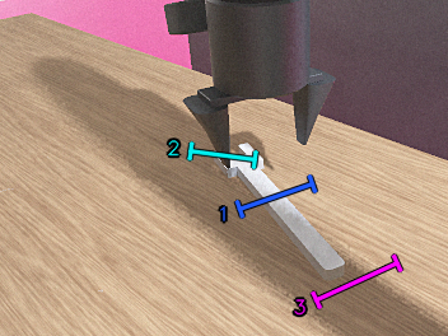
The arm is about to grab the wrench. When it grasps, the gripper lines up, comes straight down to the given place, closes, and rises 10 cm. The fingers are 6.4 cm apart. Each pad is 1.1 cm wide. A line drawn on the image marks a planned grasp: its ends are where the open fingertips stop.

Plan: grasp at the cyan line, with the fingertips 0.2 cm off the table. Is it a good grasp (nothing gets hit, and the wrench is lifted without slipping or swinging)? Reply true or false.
false
